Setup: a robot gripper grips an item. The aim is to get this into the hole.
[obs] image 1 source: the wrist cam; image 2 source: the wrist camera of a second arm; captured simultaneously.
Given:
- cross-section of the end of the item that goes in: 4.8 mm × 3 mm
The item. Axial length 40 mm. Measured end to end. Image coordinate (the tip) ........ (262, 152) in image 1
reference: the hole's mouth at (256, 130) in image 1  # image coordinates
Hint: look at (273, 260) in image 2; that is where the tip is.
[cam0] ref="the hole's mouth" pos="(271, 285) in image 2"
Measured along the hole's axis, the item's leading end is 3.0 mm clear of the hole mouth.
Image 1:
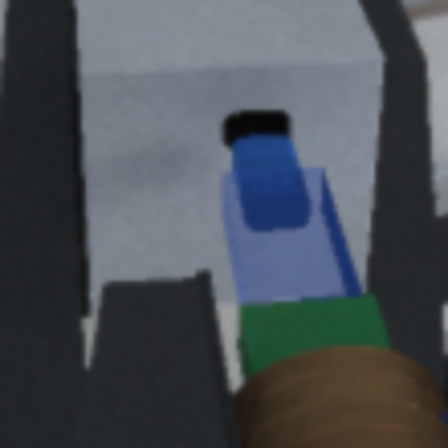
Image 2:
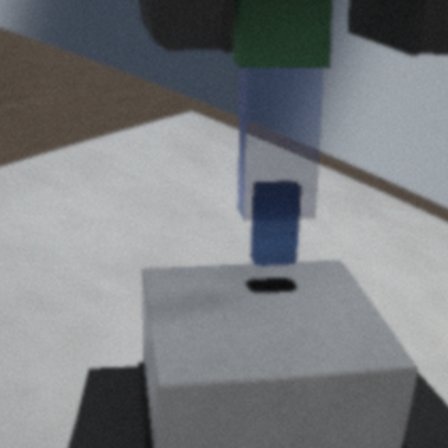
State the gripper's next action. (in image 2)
It's lined up and straight, so push it straight in.

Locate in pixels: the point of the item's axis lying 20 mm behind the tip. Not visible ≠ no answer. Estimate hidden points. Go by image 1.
(304, 318)

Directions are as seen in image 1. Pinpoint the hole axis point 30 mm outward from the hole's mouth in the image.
(324, 390)

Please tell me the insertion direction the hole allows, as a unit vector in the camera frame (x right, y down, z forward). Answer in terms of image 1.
[-0.06, -0.46, 0.88]

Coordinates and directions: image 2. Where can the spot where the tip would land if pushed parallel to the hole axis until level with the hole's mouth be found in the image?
(271, 285)

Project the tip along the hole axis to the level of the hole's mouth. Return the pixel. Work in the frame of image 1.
(256, 131)

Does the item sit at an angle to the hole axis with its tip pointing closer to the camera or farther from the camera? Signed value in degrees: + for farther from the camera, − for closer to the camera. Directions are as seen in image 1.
0
